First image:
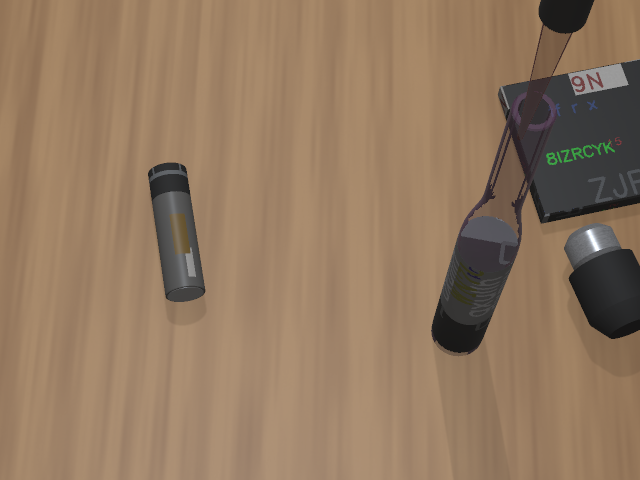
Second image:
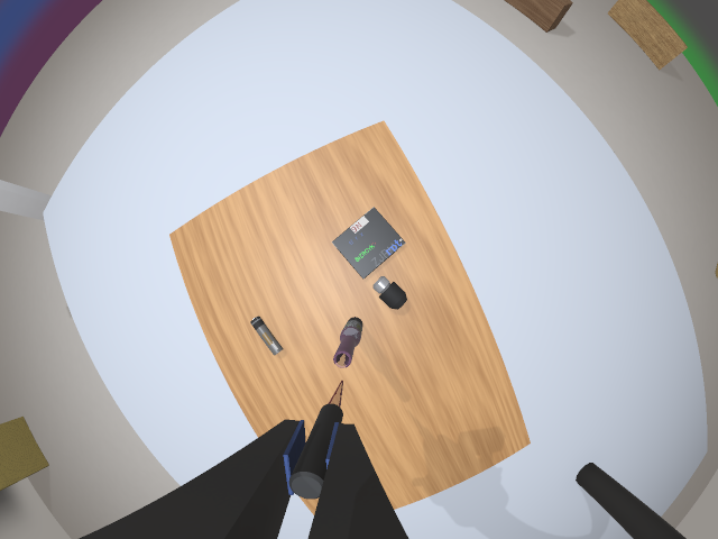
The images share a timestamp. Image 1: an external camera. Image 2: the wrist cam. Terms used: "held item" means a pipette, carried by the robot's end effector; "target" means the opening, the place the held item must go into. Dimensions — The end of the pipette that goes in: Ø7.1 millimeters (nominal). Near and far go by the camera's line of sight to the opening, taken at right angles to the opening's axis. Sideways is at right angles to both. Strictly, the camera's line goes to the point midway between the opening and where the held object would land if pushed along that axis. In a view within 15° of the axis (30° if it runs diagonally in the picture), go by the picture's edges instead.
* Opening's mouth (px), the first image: (534, 110)
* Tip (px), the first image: (519, 137)
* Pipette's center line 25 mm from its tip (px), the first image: (539, 81)
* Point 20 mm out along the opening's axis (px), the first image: (549, 68)
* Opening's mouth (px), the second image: (342, 359)
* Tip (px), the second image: (342, 381)
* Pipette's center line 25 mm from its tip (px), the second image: (337, 394)
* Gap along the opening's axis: 6 mm
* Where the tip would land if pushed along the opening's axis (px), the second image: (343, 378)
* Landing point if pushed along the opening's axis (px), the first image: (515, 149)
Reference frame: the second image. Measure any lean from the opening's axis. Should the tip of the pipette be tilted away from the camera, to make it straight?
No
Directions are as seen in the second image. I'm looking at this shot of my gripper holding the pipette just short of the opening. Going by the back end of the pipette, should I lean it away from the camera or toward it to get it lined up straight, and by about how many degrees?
Away from the camera, 2°
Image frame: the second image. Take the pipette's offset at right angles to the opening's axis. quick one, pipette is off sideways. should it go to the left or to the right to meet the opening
to the left
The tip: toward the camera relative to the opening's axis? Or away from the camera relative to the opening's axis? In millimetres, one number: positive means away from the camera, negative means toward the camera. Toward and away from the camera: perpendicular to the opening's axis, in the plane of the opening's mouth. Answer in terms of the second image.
12
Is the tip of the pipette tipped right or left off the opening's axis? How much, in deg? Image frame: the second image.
Right, 1 deg
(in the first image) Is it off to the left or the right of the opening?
left
